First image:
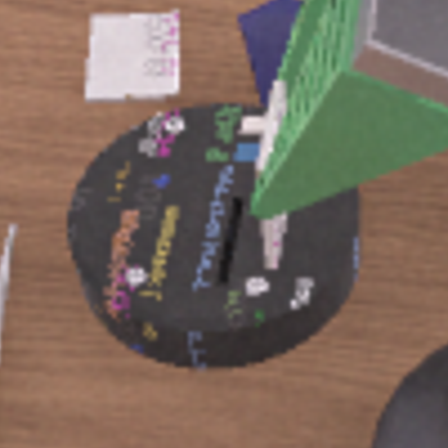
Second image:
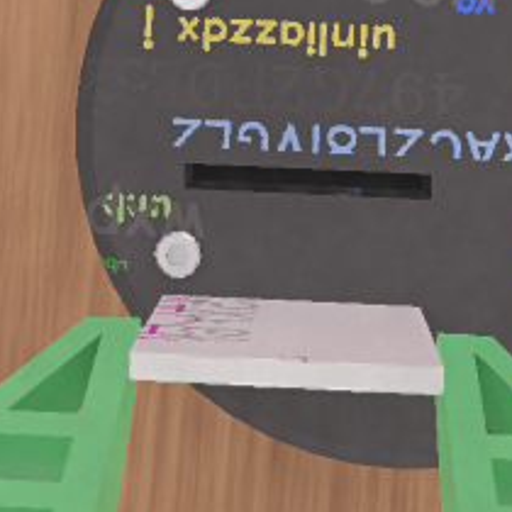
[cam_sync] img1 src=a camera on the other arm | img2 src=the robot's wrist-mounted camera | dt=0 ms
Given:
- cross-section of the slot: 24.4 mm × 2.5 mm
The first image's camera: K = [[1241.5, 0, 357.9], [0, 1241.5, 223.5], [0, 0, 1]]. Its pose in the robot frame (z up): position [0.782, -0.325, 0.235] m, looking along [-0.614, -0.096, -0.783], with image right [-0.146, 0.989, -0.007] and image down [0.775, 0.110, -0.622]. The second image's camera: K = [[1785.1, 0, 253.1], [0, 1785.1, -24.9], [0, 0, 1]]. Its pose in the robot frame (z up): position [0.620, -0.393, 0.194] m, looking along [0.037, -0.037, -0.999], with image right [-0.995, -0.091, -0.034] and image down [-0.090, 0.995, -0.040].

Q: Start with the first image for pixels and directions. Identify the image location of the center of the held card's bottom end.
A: (279, 225)
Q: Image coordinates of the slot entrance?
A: (230, 240)
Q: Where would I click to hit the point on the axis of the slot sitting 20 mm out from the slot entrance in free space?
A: (222, 182)
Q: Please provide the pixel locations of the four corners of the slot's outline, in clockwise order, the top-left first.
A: (233, 197), (244, 198), (227, 285), (215, 284)
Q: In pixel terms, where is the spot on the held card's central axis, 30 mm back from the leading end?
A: (271, 131)
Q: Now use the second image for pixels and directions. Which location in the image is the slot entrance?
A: (307, 181)
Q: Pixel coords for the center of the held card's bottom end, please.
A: (290, 311)
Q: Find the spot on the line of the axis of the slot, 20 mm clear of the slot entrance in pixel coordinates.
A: (306, 198)
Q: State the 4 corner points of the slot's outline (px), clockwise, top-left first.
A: (184, 163), (431, 174), (430, 200), (183, 188)
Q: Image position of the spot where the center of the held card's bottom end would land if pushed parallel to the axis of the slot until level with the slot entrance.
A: (292, 299)
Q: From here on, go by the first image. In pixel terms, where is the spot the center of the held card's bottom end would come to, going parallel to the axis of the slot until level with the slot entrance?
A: (281, 247)
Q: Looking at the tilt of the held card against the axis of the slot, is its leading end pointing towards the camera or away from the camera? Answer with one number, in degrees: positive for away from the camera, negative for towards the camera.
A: 0
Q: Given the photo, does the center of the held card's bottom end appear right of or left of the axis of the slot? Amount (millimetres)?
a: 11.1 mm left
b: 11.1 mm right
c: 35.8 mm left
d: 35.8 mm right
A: b
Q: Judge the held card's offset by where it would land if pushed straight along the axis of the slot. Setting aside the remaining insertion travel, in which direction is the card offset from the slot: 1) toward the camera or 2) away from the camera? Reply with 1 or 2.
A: 1
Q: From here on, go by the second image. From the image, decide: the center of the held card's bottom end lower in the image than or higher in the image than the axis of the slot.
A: Lower
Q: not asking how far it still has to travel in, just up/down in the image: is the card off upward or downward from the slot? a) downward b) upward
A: a
